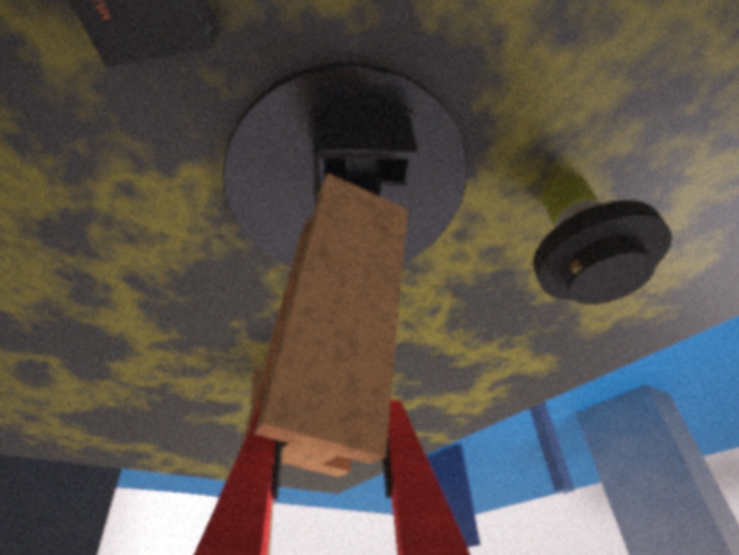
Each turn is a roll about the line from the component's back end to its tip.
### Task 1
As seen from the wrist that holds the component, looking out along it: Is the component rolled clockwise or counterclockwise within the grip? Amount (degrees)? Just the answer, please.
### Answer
21° clockwise

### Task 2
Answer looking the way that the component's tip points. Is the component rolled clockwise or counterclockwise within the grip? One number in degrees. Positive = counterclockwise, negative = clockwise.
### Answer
-21

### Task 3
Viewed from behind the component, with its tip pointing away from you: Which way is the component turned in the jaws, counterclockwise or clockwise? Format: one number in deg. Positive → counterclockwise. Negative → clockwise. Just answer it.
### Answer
-21

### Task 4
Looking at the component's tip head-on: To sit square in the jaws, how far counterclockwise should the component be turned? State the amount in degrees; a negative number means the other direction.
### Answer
-21
